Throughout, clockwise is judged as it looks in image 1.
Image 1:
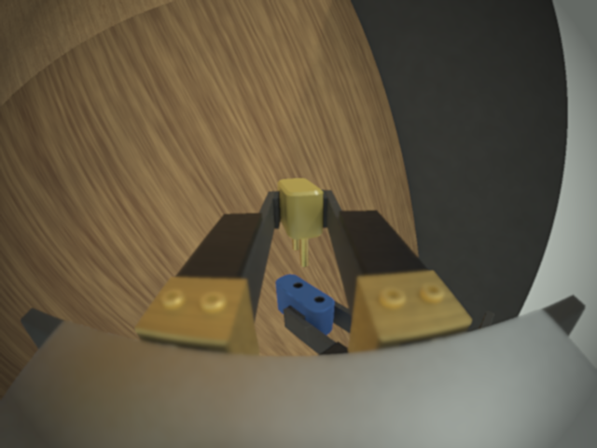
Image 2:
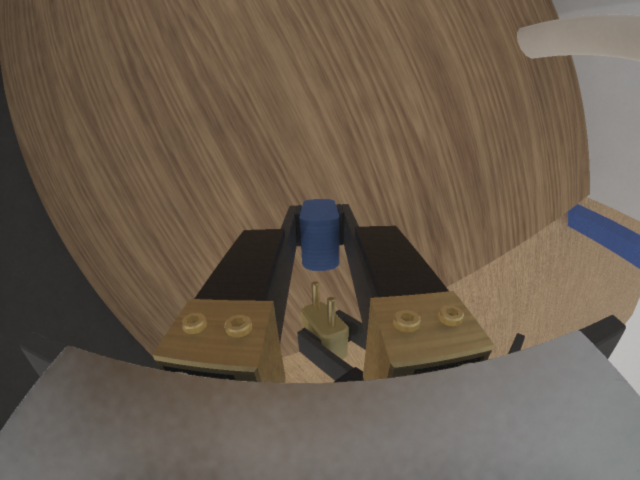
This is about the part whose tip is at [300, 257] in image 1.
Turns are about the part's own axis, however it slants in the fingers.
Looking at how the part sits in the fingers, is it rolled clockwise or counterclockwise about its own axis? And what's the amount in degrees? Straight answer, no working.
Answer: 14° counterclockwise
